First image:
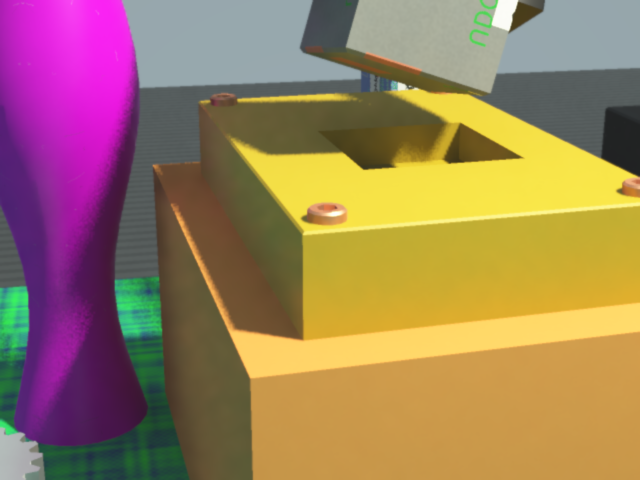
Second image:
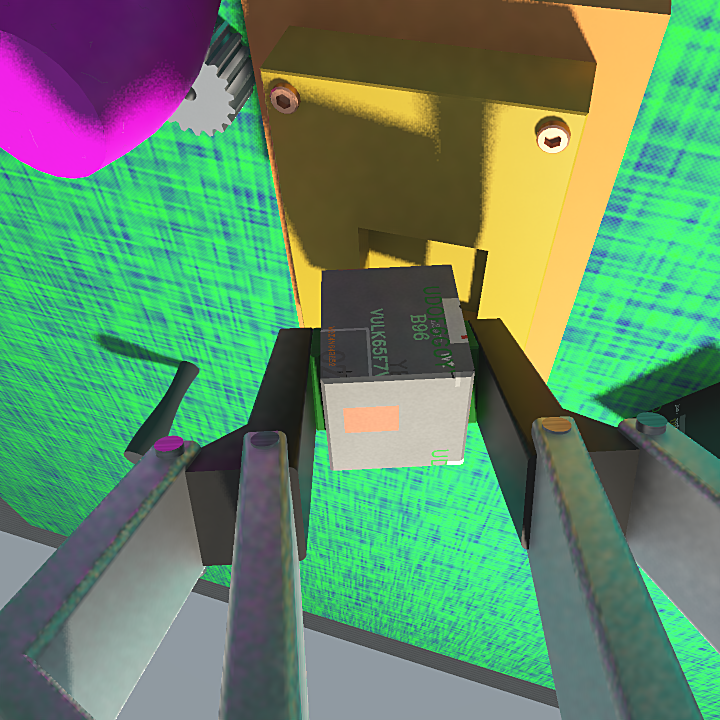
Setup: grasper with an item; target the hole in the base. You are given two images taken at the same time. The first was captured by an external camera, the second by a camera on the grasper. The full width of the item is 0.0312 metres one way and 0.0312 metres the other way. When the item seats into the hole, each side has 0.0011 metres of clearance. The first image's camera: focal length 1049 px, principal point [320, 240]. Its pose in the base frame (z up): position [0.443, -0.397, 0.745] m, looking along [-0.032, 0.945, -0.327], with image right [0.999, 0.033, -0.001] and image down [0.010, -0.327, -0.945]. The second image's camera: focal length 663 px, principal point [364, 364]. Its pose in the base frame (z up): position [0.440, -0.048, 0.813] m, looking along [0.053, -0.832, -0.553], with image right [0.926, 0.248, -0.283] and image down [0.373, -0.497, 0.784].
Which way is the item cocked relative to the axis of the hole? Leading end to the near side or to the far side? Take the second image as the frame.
Far side
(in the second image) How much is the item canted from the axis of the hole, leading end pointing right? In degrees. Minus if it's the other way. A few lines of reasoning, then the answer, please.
Leading end at [386, 314]
30 mm back along its center line: [395, 402]
If it were straight, that would be at [352, 410]
The difference has a component of 37.5 px right
At about 4.38 px/mm, that's 37.5 / 4.38 = 8.6 mm
Its back end leans asin(8.6 / 30) = 17° that way, so its leading end points left
Final answer: -17
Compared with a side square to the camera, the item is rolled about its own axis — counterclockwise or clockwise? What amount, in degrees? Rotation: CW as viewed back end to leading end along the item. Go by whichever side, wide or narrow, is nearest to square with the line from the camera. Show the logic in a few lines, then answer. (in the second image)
Across its leading end, its midline runs from [329, 317] to [444, 311]
Square to the camera, that would run from [329, 320] to [444, 308]
So it's rolled about 4° clockwise
Final answer: Clockwise, 4 degrees
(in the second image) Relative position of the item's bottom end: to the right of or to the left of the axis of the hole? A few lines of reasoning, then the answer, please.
Leading end at [386, 314], hole at [419, 284]
Gap along the axis ≈ 14.6 mm
Pushed straight in, it lands at [401, 274]
Its miss has a component of 21.0 px left
Scale that way ≈ 3.71 px/mm
Offset = 21.0 / 3.71 = 5.7 mm
Final answer: Left
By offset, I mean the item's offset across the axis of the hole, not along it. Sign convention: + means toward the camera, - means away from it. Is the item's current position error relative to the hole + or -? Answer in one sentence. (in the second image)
The error is +.
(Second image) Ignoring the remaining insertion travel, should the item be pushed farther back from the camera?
Yes.
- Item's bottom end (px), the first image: [389, 73]
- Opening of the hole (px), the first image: [416, 144]
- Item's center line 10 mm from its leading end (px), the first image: [403, 25]
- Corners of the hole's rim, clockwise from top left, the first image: [317, 131], [460, 122], [525, 158], [363, 170]
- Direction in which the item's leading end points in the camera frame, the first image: [-0.27, 0.96, 0.08]
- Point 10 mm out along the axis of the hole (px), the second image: [410, 311]
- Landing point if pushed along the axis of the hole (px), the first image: [388, 142]
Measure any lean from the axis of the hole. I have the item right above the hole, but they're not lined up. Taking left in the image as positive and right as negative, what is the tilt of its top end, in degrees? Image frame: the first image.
-15°
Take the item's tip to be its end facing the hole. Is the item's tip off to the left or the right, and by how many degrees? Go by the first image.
The left, 15°
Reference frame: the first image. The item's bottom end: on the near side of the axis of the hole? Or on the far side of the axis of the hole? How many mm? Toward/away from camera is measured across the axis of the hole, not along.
Far side, 0.7 mm
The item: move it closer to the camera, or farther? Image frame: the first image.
Closer
